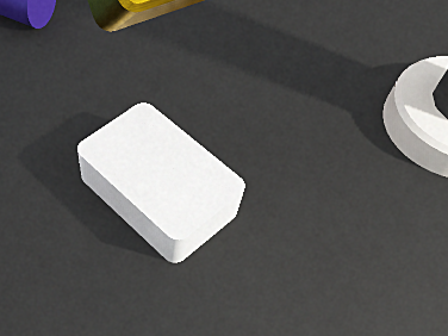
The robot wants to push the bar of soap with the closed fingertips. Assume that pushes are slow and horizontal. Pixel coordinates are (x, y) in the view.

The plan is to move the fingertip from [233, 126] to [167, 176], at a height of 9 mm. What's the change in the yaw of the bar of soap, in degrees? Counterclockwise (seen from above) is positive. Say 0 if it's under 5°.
0
